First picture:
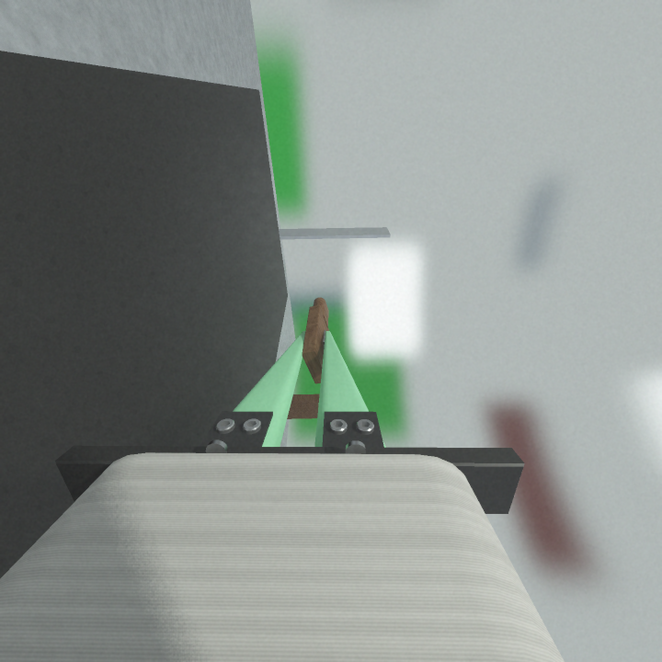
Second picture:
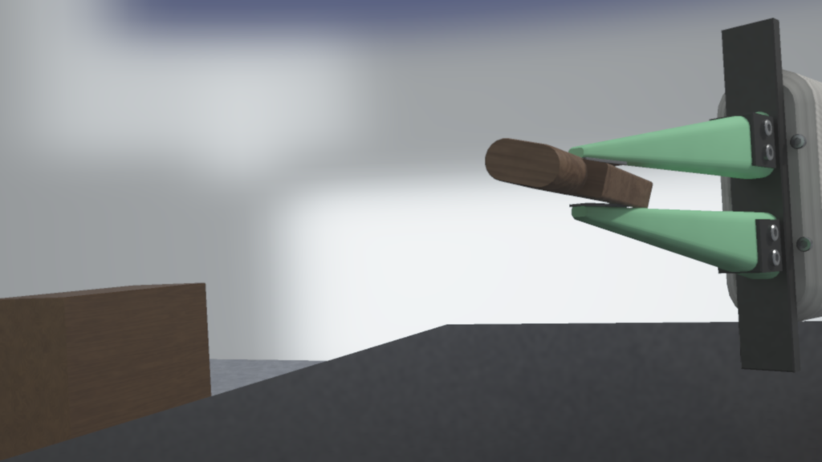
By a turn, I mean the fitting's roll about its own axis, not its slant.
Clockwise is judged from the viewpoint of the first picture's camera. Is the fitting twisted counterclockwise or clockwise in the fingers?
Counterclockwise
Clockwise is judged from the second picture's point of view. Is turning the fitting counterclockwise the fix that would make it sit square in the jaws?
Yes
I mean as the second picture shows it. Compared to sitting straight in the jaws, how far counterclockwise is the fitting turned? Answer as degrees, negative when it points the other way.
-15
